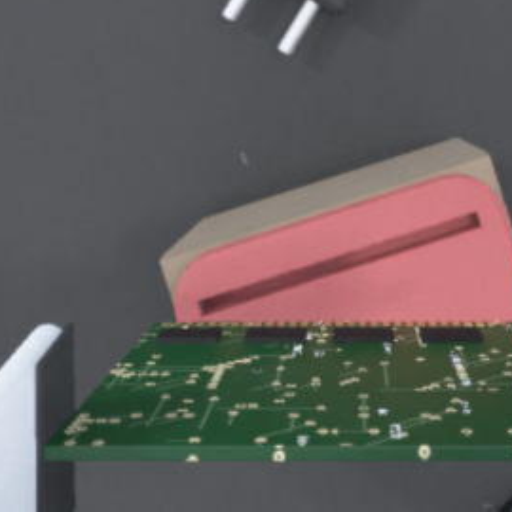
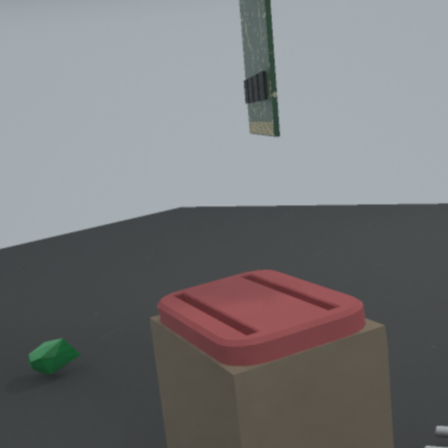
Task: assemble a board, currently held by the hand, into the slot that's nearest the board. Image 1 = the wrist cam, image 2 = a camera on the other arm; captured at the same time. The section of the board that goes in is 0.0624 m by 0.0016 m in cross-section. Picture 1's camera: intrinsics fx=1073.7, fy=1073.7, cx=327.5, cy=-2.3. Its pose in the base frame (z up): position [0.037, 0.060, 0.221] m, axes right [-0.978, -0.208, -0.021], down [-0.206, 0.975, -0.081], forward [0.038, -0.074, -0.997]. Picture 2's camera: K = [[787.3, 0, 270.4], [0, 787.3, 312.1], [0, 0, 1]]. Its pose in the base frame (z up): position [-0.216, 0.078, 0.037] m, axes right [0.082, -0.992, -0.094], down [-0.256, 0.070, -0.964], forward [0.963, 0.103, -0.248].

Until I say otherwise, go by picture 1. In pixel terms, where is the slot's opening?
(340, 264)
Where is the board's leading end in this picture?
(335, 326)
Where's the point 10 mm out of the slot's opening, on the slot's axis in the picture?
(340, 276)
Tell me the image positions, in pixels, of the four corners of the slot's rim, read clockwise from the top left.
(197, 302), (477, 212), (481, 227), (202, 317)
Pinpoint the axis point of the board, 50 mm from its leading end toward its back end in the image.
(328, 406)
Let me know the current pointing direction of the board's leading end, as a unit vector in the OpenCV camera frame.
[0.02, 0.10, 0.99]
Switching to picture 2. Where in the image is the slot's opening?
(285, 289)
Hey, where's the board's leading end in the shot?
(263, 135)
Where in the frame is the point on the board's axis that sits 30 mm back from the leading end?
(255, 32)
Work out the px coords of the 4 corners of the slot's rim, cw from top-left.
(241, 276), (250, 274), (339, 306), (328, 309)
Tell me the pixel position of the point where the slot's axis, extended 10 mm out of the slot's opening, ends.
(280, 259)
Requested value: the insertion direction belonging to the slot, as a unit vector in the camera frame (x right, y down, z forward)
[0.17, 0.94, 0.28]
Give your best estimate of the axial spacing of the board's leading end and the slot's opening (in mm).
49.2 mm
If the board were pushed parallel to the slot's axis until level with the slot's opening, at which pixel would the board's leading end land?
(289, 287)
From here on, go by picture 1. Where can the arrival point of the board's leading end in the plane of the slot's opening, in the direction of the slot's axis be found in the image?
(332, 257)
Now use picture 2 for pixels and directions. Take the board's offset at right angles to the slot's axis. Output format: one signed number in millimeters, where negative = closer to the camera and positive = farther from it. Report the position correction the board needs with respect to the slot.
-1.8
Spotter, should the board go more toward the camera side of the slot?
Yes
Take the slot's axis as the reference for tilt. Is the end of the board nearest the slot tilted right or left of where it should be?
left
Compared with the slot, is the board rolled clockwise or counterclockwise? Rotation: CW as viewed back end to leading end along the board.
Clockwise
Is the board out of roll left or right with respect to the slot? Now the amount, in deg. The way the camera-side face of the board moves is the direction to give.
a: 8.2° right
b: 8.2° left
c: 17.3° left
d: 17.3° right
c
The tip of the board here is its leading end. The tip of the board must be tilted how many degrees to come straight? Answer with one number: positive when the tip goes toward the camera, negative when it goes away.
-2.2°
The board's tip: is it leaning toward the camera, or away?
toward
